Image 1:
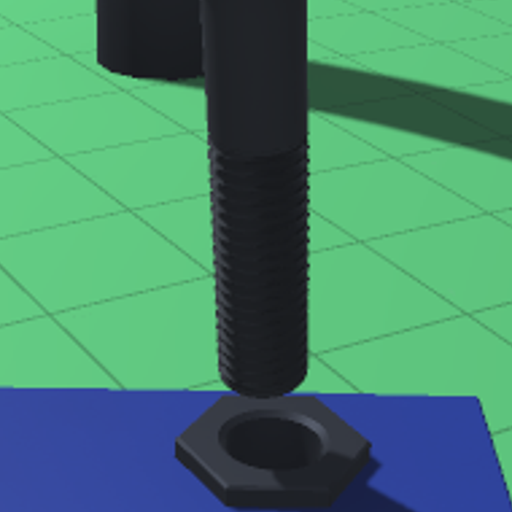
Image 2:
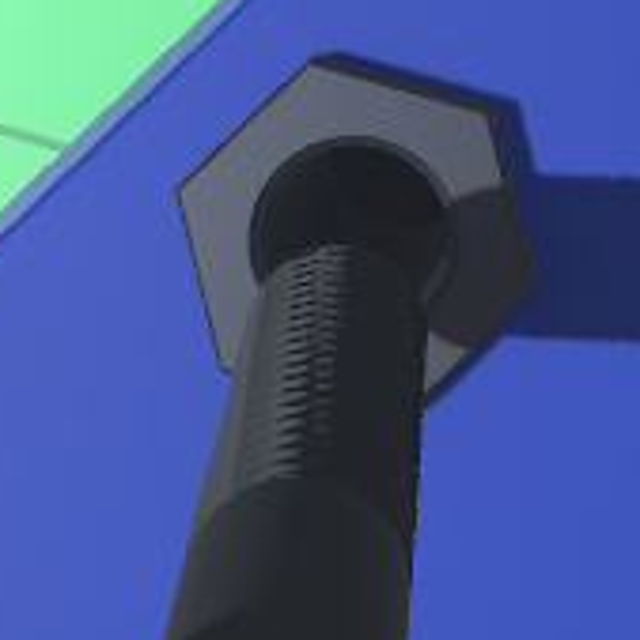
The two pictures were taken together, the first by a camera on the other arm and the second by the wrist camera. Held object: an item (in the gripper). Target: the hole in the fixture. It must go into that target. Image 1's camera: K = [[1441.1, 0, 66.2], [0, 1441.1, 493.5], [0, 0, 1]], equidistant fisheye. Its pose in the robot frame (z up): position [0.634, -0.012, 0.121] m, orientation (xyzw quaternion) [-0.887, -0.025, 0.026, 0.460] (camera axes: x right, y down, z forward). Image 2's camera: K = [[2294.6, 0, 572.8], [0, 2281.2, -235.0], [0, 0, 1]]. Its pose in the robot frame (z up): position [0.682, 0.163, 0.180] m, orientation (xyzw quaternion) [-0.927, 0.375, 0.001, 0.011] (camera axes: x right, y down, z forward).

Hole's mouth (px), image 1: (273, 438)
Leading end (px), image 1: (263, 371)
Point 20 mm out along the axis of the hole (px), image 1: (281, 308)
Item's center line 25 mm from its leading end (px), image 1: (259, 208)
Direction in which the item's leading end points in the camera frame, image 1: [0.10, 0.73, 0.68]
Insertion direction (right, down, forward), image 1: [0.02, 0.82, 0.58]
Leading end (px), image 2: (338, 326)
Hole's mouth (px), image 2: (354, 241)
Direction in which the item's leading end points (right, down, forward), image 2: [-0.04, -0.13, 0.99]
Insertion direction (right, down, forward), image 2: [0.01, 0.02, 1.00]
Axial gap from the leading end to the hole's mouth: 12.0 mm
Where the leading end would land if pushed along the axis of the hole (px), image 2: (357, 288)
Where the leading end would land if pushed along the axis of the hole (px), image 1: (258, 448)
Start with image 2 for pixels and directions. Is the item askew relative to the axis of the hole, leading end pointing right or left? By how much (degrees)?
3° left
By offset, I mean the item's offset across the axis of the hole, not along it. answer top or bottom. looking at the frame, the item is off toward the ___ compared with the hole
bottom
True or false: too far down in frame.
True
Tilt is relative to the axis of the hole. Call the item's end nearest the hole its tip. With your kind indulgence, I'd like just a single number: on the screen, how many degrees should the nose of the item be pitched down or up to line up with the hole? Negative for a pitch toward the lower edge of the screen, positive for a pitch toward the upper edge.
-8°
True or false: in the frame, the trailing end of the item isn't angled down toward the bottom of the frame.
False
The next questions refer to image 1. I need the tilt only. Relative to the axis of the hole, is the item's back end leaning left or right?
Left
